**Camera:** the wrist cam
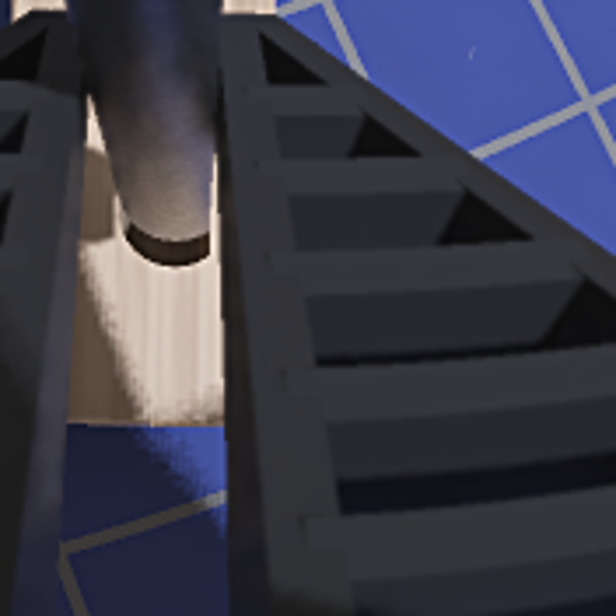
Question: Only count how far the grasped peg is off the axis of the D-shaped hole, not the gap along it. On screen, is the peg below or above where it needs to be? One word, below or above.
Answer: below
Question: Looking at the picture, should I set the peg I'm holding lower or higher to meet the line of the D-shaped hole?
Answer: higher
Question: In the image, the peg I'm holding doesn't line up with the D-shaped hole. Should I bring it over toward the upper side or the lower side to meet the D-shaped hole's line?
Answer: upper
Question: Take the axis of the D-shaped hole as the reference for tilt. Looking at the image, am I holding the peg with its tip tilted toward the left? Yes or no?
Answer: No
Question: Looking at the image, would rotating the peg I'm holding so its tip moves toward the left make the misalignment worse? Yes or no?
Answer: No
